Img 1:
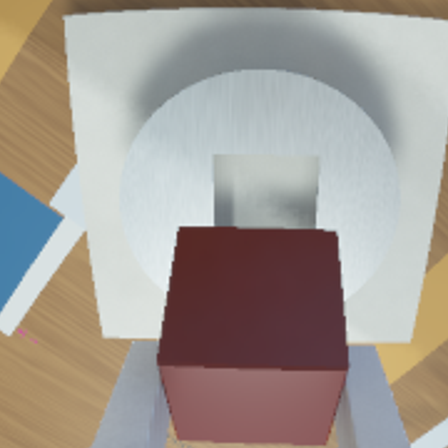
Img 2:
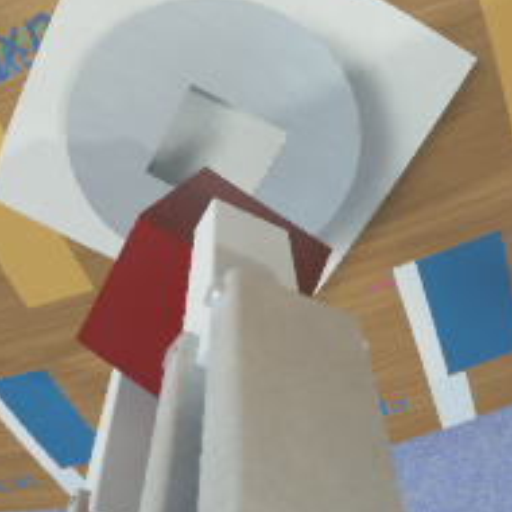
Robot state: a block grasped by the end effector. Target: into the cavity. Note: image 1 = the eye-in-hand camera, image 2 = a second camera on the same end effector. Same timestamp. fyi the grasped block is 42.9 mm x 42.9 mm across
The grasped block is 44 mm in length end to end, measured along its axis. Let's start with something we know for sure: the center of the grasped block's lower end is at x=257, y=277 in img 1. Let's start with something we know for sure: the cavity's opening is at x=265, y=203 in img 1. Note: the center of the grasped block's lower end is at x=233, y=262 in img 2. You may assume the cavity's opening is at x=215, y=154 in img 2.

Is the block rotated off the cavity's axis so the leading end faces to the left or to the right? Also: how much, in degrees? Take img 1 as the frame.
Right, 2°
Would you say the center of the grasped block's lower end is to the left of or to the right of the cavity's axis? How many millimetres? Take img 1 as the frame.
Left, 3.2 mm
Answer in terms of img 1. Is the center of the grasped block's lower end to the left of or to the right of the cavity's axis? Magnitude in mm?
Left, 3.2 mm
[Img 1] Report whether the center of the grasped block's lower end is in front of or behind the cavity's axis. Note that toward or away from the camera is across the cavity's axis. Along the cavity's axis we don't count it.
In front
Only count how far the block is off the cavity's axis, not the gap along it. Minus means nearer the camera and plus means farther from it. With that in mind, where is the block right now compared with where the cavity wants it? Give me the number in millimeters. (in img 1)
-10.1 mm
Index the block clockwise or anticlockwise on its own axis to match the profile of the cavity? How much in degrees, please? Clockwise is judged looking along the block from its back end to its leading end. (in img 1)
0°
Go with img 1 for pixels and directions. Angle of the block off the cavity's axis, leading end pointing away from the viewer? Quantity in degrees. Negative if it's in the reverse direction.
-18
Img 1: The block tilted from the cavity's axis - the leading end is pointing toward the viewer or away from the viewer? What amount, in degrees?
Toward, 18°
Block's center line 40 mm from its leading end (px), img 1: x=252, y=396
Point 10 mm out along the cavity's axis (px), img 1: x=265, y=213
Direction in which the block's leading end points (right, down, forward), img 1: [0.04, -0.76, 0.65]
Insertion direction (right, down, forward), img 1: [0.02, -0.52, 0.86]
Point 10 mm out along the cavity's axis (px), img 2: x=213, y=164
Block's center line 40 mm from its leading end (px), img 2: x=183, y=326
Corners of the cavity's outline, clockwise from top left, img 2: x=190, y=84, x=289, y=134, x=237, y=218, x=144, y=173
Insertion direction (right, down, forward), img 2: [0.03, -0.37, 0.93]
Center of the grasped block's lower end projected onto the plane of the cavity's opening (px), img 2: x=241, y=158
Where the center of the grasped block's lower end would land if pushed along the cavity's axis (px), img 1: x=257, y=181
